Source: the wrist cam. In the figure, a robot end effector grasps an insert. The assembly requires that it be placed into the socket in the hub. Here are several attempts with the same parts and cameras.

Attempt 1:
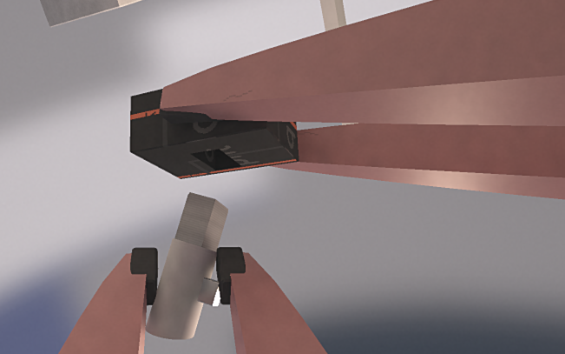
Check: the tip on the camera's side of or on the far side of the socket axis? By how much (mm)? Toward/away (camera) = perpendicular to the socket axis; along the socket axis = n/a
camera's side, 0.9 mm

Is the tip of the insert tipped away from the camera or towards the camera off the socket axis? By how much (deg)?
towards, 7°

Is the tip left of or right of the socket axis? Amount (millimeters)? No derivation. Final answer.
left, 2.4 mm

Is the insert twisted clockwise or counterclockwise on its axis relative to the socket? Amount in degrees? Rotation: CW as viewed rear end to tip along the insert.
clockwise, 11°
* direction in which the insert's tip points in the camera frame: [0.29, -0.95, 0.11]

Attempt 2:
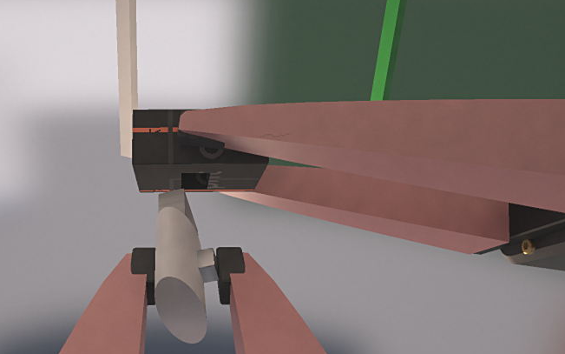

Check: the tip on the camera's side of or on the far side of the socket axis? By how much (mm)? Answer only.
camera's side, 3.6 mm

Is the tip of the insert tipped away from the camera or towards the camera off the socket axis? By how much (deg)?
away, 35°

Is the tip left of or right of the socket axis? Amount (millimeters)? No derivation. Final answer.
left, 5.1 mm

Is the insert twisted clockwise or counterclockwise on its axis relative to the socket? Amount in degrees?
counterclockwise, 15°
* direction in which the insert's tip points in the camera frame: [-0.02, -0.63, 0.77]

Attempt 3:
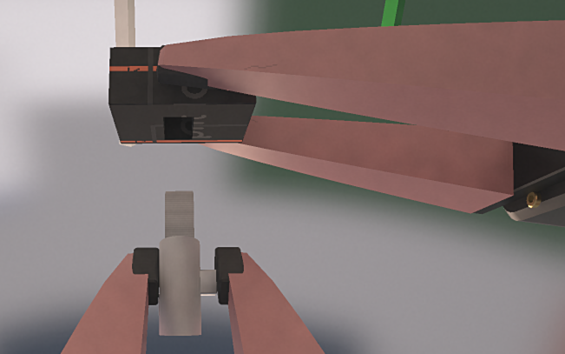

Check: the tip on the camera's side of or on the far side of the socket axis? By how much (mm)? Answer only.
0.0 mm

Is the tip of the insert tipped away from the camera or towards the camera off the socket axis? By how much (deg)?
0°

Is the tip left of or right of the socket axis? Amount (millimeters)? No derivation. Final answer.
0.0 mm

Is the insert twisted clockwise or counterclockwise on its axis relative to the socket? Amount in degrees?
0°
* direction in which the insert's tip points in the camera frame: [-0.01, -0.97, 0.26]

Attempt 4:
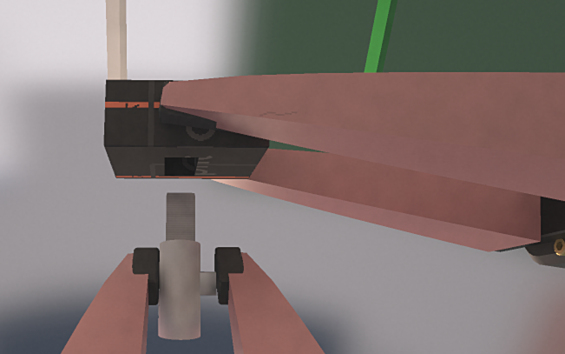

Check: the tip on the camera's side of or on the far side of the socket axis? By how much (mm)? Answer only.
far side, 9.5 mm

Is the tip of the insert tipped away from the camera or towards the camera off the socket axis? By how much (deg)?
towards, 2°

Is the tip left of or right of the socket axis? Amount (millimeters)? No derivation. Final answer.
0.0 mm

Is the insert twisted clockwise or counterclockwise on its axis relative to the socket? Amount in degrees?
counterclockwise, 1°
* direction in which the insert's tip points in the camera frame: [0.01, -0.98, 0.20]

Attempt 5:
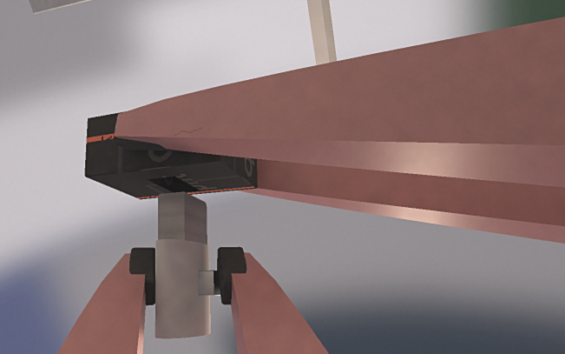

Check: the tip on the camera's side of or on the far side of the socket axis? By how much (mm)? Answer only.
far side, 0.8 mm

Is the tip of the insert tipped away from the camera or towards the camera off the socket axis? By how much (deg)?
towards, 2°

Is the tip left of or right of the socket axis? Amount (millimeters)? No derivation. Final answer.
right, 2.4 mm

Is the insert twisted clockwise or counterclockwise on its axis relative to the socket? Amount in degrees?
clockwise, 2°
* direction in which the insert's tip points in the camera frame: [0.00, -0.98, 0.21]

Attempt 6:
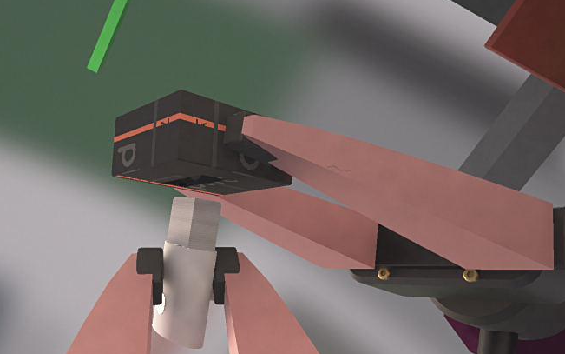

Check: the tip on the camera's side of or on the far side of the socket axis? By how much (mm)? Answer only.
far side, 2.1 mm

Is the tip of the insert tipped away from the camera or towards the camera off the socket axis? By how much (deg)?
towards, 7°

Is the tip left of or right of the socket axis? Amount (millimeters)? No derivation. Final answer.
right, 1.3 mm

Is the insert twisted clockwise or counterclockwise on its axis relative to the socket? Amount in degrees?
counterclockwise, 16°
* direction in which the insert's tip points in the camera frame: [0.15, -0.99, 0.05]
